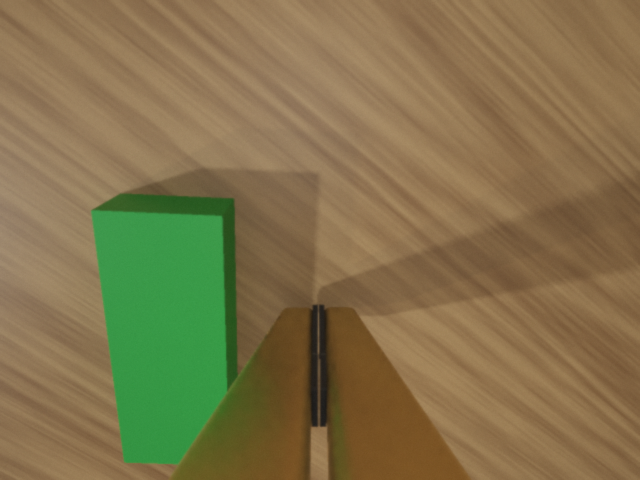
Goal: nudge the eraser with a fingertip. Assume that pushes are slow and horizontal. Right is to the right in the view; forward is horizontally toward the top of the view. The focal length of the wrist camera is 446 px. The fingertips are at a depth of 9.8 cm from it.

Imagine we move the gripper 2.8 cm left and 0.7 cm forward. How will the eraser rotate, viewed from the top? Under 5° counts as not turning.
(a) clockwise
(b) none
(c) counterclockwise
c

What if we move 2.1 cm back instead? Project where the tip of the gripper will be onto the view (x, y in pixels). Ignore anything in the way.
(318, 398)
